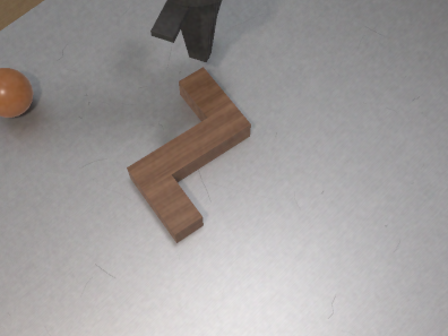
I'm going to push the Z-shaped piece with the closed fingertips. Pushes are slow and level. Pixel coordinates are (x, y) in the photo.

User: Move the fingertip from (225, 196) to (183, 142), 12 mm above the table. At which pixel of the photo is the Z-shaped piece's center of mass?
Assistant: (190, 151)

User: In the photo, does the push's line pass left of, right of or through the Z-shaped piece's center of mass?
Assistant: Through it

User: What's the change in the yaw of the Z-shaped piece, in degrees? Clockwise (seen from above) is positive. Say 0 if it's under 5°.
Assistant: 0
